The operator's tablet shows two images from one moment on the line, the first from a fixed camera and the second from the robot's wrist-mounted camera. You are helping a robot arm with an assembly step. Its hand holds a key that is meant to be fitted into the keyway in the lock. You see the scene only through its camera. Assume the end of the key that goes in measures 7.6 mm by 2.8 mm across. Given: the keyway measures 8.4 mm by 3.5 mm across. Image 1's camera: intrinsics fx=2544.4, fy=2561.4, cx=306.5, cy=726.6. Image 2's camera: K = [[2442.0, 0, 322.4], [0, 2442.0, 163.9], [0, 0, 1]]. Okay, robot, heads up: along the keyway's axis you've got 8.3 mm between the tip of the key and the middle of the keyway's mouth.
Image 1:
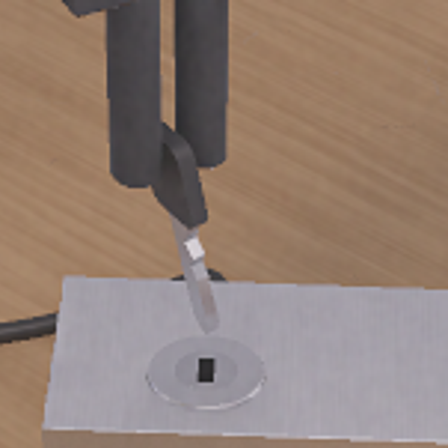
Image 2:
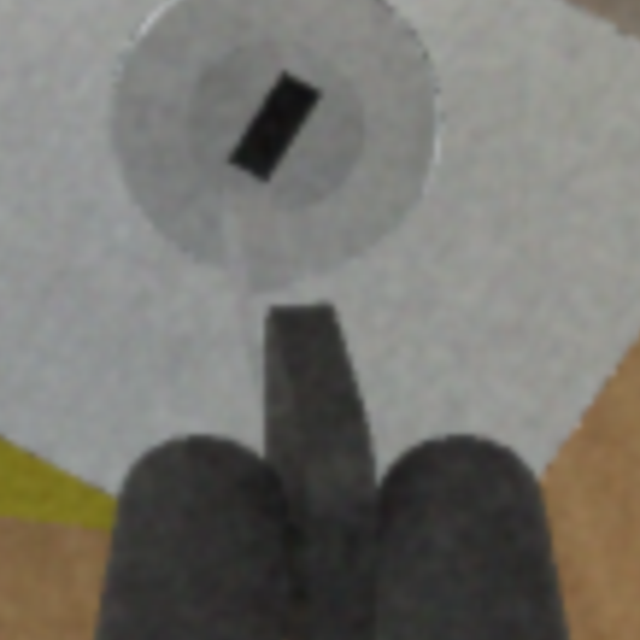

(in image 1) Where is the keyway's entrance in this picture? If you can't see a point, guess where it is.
(206, 370)
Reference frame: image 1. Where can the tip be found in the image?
(209, 328)
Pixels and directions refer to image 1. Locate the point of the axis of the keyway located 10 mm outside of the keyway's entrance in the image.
(206, 332)
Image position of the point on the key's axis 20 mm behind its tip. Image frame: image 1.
(190, 248)
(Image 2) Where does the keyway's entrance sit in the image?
(274, 126)
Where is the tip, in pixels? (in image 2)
(240, 199)
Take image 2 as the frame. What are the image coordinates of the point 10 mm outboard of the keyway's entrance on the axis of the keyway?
(271, 171)
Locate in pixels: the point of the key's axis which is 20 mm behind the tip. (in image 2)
(276, 342)
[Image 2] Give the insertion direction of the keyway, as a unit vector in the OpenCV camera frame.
[0.00, -0.33, 0.94]
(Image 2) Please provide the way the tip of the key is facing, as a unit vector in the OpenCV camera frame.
[-0.15, -0.46, 0.88]
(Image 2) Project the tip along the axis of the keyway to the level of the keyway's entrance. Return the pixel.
(244, 161)
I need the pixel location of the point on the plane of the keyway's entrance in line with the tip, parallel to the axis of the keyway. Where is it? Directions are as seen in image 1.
(209, 360)
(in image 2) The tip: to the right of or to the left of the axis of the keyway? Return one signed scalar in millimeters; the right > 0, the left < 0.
-2
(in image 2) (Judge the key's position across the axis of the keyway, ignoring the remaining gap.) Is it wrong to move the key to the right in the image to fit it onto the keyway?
No
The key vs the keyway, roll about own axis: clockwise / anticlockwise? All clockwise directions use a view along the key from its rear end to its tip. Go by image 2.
anticlockwise
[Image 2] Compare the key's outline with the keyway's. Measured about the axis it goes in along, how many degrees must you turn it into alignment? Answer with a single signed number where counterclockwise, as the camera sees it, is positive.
-30.8 degrees
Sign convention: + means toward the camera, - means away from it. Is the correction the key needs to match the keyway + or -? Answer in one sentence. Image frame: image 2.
The correction is +.
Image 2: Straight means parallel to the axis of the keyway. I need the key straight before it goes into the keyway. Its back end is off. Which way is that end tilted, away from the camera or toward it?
Away from the camera.
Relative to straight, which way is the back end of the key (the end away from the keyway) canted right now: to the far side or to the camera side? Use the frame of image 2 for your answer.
Far side
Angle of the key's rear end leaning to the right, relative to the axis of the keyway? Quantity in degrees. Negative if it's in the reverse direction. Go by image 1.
-11.5
